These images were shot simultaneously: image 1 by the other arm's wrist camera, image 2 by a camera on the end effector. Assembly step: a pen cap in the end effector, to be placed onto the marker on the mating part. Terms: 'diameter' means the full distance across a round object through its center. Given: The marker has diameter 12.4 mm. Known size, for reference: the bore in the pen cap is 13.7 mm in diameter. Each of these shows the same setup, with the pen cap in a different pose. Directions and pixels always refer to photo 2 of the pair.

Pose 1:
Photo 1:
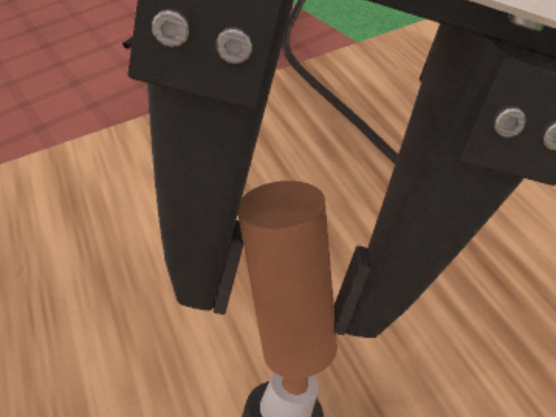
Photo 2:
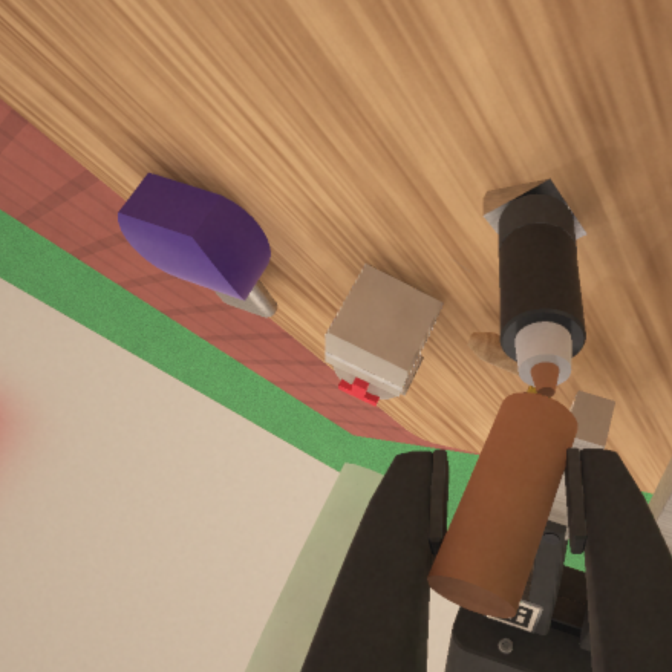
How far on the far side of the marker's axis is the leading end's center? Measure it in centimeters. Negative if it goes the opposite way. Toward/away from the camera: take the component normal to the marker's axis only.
0.1
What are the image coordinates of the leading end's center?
(539, 416)
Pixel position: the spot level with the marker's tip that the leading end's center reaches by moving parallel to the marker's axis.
(538, 394)

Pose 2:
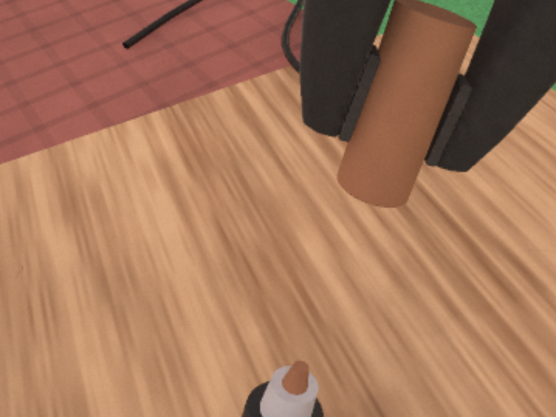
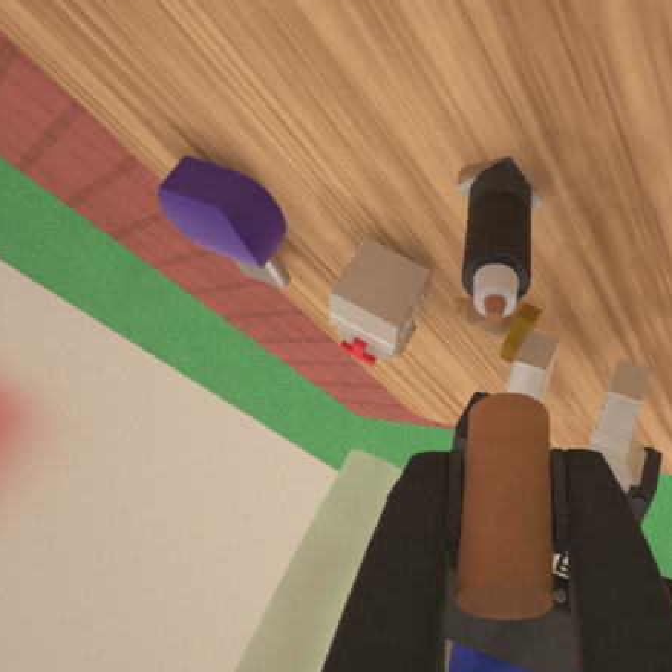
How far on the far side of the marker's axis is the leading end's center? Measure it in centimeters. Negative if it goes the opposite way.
-1.3
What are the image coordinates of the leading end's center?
(509, 416)
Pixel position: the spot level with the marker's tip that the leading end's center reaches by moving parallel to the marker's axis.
(513, 280)
